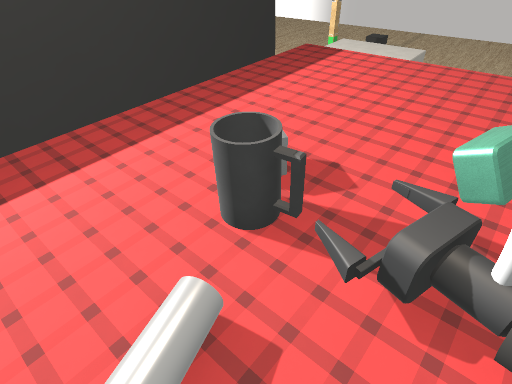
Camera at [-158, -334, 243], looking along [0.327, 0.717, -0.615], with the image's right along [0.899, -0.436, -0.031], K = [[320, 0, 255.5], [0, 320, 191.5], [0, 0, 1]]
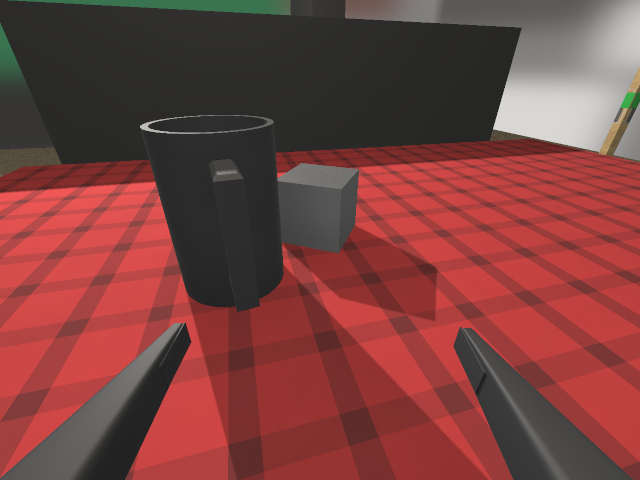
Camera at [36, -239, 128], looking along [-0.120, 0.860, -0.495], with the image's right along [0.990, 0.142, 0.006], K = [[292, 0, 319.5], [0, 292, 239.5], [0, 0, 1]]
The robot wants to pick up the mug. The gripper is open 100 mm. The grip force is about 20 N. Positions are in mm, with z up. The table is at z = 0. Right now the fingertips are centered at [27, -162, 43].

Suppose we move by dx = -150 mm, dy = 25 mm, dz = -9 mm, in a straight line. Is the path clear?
No

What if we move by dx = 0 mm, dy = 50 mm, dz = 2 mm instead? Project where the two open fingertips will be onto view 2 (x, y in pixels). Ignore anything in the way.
[238, 256] and [431, 259]

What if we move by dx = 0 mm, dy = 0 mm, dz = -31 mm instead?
[204, 383] and [439, 388]

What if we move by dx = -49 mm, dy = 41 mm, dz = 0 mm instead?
[142, 260] and [336, 263]
